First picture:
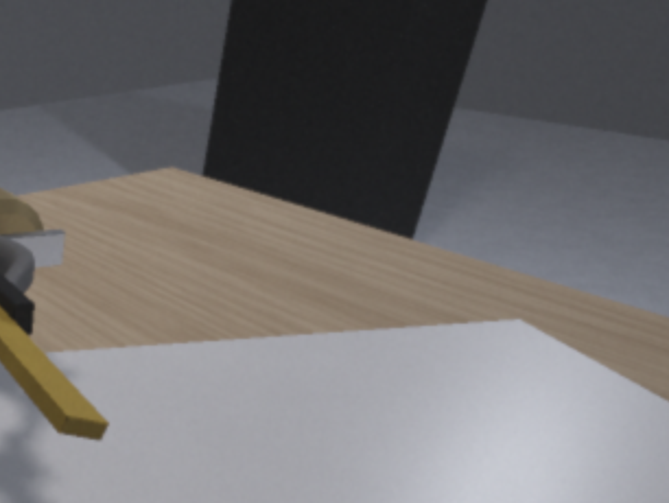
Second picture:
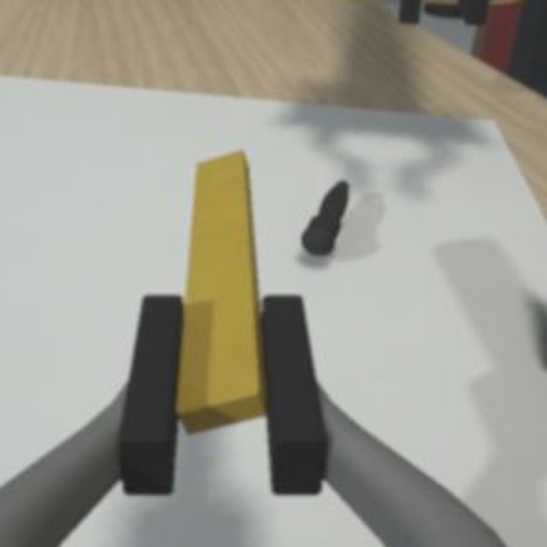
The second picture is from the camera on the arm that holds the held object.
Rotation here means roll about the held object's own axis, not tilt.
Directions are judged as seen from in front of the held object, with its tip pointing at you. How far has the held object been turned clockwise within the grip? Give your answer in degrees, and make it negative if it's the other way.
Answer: 19
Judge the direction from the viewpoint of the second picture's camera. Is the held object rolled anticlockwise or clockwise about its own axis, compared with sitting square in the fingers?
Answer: Anticlockwise
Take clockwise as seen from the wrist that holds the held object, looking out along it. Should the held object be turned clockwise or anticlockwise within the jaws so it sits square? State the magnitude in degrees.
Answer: Clockwise, 19°
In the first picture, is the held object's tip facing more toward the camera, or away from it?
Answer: Toward
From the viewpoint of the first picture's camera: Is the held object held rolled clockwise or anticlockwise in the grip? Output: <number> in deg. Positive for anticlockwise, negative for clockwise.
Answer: -19
